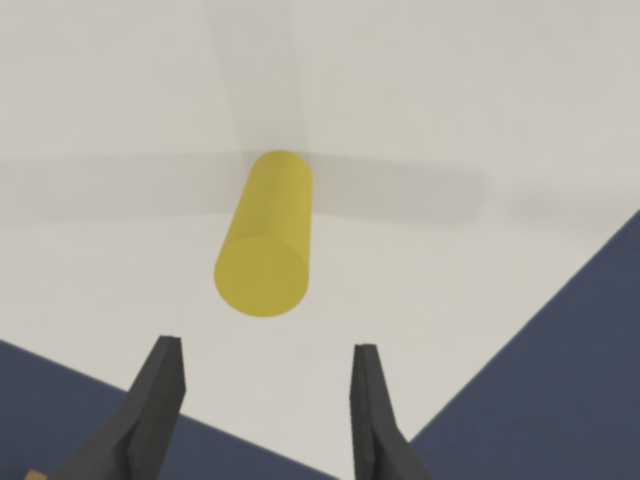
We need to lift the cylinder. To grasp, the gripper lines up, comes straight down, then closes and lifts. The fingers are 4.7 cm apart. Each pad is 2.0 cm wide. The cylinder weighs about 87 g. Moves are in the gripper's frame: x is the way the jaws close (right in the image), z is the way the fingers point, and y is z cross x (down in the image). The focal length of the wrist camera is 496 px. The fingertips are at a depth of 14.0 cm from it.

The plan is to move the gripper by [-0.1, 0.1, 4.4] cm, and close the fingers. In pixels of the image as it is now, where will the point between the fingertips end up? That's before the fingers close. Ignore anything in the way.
[276, 285]

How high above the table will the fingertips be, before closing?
10.6 cm

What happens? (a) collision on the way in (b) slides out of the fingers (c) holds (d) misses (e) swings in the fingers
d

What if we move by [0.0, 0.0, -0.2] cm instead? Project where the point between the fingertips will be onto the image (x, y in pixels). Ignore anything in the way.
[267, 373]

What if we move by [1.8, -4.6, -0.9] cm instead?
[344, 241]
